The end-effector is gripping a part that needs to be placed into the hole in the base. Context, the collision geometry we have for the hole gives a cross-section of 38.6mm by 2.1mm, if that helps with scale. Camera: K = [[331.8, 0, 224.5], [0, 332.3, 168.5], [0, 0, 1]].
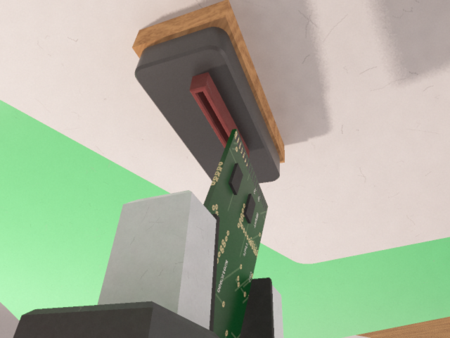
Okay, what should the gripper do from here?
Swing the part's back end 10° right and 7° away from the camera, pivoting on its tip. Shift the part 11.6 mm left and 4.4 mm towards the camera. Then slide it straight in.

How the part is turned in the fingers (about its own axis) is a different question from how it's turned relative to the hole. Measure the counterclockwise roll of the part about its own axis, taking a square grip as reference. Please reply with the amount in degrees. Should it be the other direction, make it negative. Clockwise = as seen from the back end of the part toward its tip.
1
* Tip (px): [252, 171]
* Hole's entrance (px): [222, 132]
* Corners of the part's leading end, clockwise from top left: [232, 128], [237, 128], [268, 205], [264, 205]
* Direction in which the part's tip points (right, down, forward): [0.26, -0.71, 0.66]
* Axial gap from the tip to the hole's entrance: 12.7 mm
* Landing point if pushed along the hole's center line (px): [253, 143]
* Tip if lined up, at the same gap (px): [219, 160]
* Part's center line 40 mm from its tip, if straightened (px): [246, 289]
